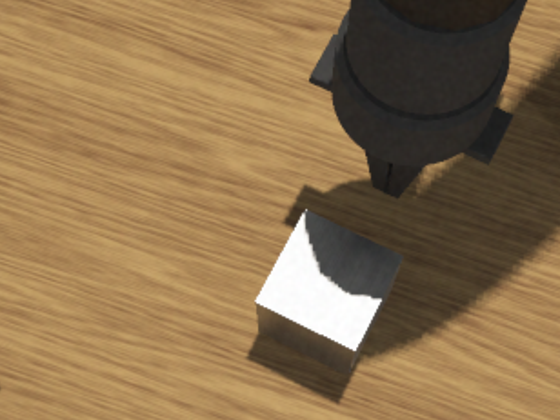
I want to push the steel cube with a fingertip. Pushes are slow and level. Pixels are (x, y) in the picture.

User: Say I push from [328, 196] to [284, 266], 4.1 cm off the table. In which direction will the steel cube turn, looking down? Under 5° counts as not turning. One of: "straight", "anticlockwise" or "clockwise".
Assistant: anticlockwise

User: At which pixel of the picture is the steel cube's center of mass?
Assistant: [327, 295]
